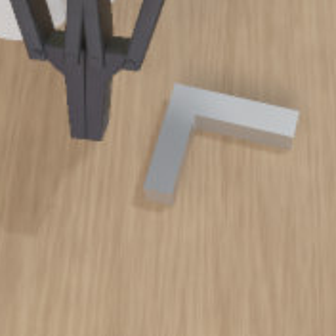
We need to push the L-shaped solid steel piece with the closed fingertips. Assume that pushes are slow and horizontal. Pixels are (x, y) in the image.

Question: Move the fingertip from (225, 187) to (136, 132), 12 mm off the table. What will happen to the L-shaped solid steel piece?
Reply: It slides, and turns clockwise by about 35° (seen from above).
